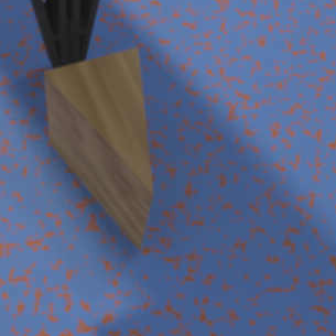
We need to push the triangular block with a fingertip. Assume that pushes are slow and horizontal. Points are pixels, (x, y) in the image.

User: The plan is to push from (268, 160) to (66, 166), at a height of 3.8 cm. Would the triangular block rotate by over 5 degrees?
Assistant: Yes.
